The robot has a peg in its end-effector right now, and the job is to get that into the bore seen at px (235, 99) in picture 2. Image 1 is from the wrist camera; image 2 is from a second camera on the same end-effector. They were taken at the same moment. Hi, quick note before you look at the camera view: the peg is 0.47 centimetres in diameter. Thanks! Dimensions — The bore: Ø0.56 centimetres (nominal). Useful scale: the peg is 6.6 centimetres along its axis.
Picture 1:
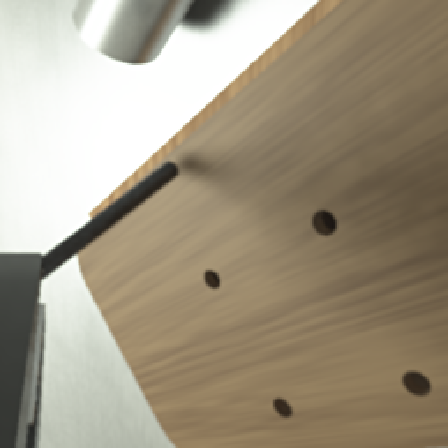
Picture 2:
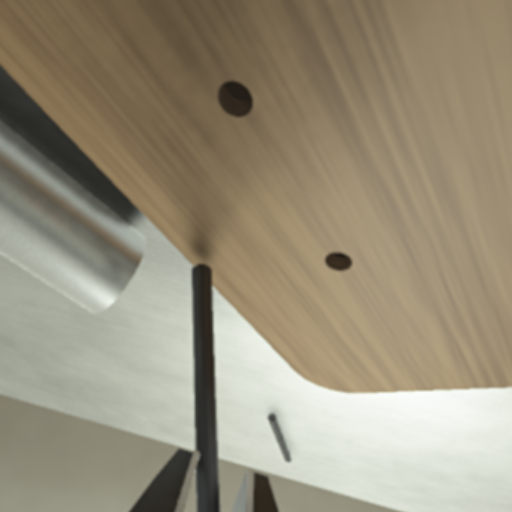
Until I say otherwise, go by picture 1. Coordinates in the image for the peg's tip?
[174, 167]

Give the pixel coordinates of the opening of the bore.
[324, 223]

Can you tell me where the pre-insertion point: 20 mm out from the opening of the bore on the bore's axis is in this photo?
[266, 254]

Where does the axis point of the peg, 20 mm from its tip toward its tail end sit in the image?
[116, 211]

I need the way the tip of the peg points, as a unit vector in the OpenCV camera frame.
[0.74, -0.59, 0.33]

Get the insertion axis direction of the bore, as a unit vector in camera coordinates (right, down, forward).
[0.76, -0.35, 0.55]

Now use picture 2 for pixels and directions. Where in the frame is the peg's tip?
[201, 267]

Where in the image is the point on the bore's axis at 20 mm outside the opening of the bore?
[196, 198]

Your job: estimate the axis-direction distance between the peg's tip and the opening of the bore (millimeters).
2.1

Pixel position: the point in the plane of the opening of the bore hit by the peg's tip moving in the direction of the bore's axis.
[204, 259]

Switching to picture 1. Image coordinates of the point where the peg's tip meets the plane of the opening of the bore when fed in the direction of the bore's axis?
[179, 165]

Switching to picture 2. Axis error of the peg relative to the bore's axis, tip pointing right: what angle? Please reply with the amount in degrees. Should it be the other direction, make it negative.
-18.7

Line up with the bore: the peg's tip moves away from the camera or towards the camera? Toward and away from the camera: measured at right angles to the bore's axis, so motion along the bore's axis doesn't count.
towards

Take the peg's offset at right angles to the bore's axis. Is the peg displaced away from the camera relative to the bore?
Yes

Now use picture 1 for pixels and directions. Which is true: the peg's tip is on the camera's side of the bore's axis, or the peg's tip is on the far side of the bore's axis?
far side

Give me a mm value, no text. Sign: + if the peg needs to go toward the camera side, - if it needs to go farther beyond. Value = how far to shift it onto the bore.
31.1
